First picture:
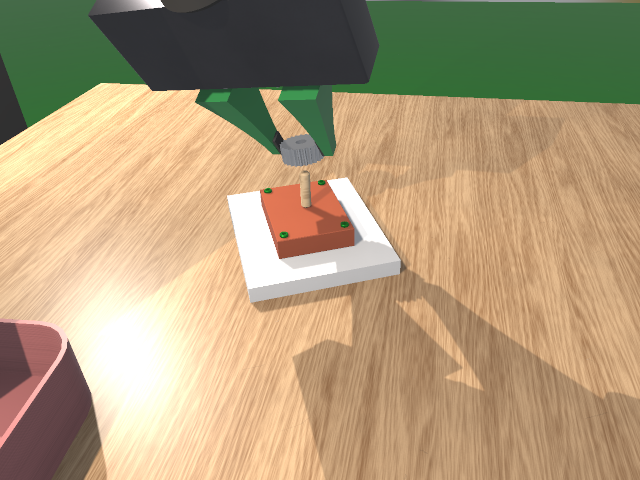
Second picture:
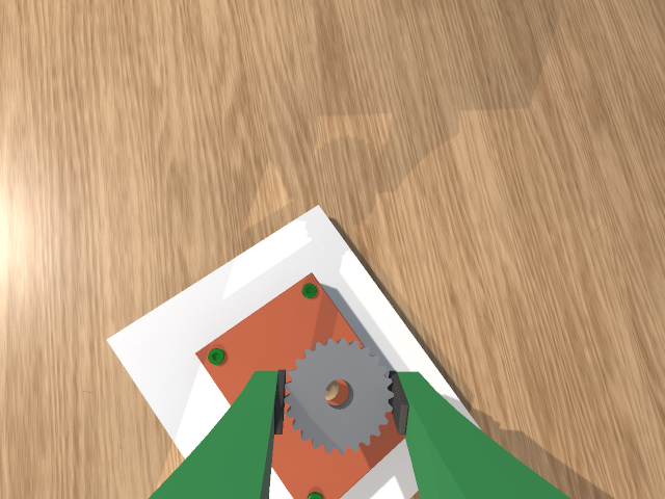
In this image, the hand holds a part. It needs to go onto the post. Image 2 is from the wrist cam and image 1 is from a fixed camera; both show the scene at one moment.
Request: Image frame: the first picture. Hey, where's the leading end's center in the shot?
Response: [303, 157]

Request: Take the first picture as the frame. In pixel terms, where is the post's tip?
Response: [304, 171]

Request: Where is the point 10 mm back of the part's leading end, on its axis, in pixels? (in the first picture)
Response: [301, 144]

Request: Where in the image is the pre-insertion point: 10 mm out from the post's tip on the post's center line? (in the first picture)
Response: [303, 158]

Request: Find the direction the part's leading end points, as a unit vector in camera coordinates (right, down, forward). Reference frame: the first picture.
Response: [0.15, 0.85, 0.51]

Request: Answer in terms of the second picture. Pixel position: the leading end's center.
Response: [335, 391]

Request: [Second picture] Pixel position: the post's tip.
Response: [327, 388]

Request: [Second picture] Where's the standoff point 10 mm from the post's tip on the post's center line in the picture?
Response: [334, 391]

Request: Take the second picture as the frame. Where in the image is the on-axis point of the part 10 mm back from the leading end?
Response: [338, 393]

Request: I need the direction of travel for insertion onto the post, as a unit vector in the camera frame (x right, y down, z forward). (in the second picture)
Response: [-0.21, 0.23, 0.95]

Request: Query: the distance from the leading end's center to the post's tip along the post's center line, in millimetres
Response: 10.8 mm

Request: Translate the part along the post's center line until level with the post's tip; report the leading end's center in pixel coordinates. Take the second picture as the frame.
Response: [328, 388]

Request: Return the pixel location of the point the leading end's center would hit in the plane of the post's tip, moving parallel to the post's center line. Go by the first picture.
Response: [304, 171]

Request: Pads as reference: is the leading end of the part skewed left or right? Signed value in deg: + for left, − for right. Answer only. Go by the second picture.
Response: 0

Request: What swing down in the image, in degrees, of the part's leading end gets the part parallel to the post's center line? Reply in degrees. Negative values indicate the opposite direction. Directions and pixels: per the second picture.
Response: -1

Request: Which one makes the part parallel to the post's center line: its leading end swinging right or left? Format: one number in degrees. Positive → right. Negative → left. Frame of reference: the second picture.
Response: -8

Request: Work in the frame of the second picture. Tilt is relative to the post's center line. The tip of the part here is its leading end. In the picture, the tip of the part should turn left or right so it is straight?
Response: left

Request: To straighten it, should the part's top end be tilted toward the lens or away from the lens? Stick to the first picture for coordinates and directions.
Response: Toward the lens, 4 degrees.

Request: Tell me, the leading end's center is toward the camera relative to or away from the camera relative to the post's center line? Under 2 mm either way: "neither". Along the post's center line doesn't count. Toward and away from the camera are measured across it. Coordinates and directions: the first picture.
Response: neither
